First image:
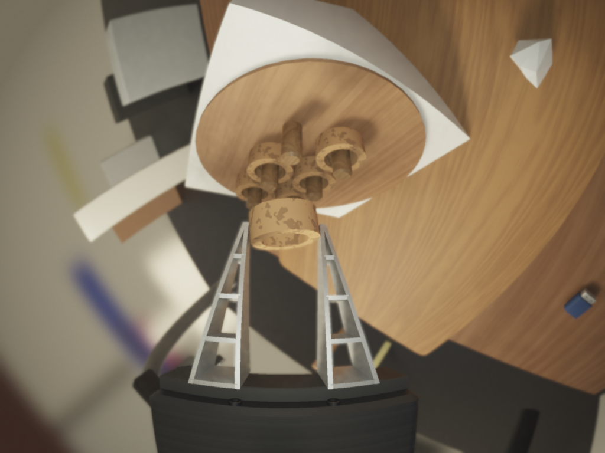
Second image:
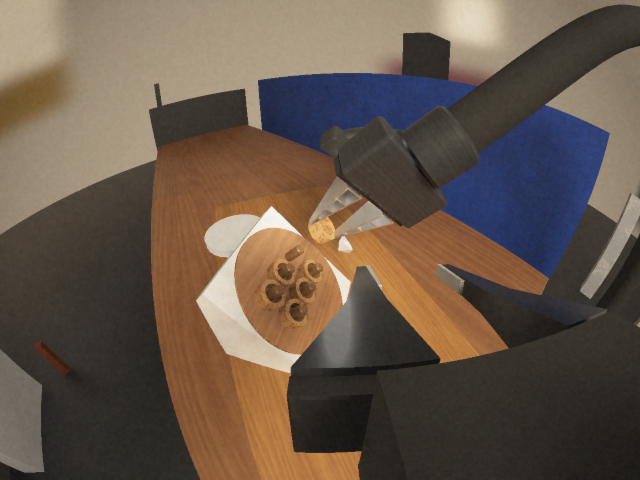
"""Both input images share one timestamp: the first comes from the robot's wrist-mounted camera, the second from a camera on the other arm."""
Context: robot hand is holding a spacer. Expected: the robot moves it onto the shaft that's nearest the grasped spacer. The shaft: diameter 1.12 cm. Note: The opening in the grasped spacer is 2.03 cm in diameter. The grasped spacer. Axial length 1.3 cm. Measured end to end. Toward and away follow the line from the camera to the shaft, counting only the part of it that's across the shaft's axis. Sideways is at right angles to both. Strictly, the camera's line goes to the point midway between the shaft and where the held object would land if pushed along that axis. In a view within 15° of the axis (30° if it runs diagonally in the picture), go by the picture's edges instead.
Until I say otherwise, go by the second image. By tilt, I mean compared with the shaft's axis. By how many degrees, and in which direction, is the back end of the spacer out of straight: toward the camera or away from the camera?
3°, away from the camera
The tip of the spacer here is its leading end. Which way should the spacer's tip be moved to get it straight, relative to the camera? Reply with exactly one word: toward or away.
away
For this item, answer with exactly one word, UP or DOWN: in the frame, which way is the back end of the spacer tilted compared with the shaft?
DOWN
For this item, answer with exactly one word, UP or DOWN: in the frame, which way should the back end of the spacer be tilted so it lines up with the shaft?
UP
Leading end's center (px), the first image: (282, 212)
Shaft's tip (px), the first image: (291, 160)
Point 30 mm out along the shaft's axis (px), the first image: (290, 214)
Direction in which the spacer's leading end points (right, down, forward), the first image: [-0.13, -0.95, 0.30]
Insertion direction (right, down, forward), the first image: [-0.01, -0.94, 0.34]
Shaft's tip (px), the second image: (301, 248)
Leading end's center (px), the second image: (317, 231)
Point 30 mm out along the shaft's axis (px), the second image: (319, 235)
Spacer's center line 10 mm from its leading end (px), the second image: (324, 227)
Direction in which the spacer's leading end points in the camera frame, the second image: [-0.77, 0.39, 0.51]
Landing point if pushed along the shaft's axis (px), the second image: (298, 244)
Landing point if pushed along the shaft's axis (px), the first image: (284, 156)
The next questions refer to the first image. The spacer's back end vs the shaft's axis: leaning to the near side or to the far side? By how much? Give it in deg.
Far side, 2 degrees
